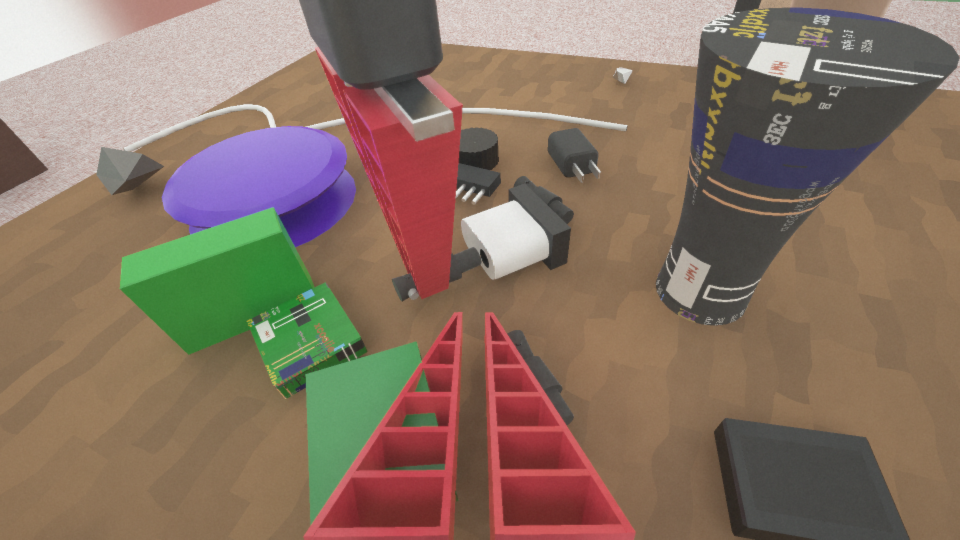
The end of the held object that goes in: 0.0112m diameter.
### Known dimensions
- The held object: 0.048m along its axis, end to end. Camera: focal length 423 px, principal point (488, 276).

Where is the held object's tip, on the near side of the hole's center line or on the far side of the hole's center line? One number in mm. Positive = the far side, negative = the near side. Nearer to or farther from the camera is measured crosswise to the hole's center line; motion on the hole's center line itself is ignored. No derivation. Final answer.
-3

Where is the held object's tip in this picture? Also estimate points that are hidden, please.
(476, 255)

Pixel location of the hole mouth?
(484, 258)

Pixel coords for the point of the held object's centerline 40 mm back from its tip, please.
(411, 284)

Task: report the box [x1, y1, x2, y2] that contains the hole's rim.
[479, 249, 489, 268]

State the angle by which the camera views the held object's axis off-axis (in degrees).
72 degrees

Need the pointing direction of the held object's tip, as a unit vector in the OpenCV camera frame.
[0.87, -0.39, 0.31]

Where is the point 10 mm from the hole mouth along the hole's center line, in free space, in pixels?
(468, 264)

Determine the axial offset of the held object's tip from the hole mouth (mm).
4 mm

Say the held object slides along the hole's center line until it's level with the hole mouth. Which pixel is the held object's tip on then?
(483, 253)
